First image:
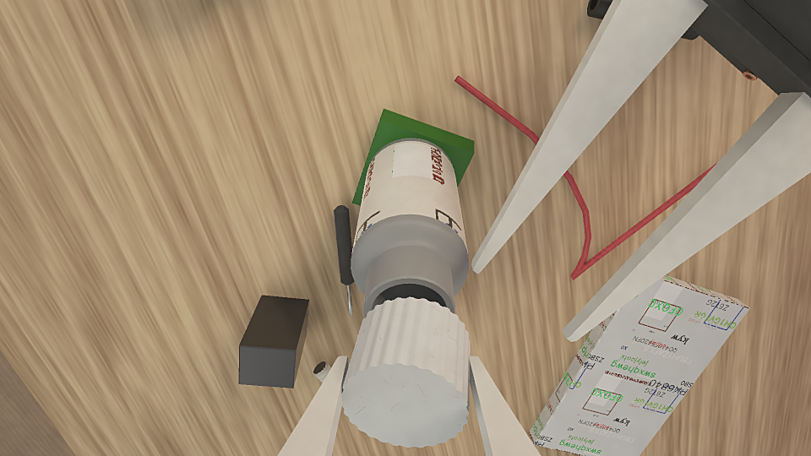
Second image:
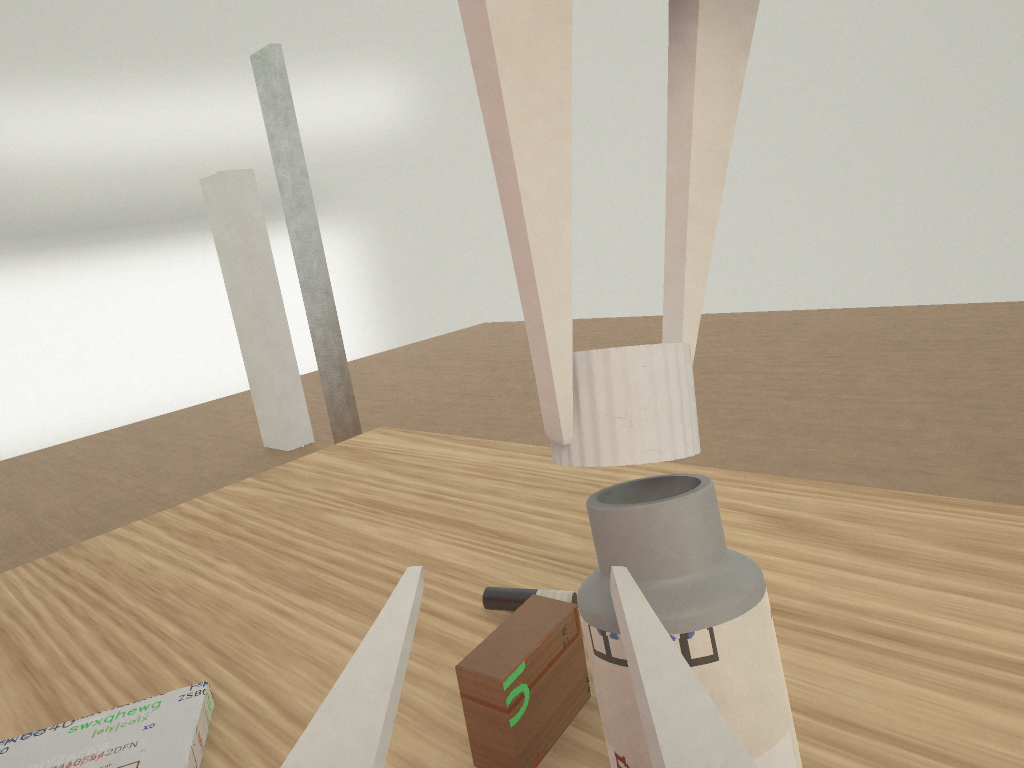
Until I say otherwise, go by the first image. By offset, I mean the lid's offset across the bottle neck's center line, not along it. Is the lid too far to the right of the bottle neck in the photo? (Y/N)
Y
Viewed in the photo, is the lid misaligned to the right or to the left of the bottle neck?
Right
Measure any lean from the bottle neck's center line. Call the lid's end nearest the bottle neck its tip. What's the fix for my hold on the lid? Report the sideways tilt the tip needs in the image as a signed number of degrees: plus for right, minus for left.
-7°
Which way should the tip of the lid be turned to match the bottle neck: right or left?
Left
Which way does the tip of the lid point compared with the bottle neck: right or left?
Right
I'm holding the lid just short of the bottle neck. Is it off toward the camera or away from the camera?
It's off away from the camera.
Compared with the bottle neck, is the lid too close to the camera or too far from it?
Too far
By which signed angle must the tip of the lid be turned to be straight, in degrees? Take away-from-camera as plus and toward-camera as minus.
-2°
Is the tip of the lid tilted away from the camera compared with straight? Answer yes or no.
yes
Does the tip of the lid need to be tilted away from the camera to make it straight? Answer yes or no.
no
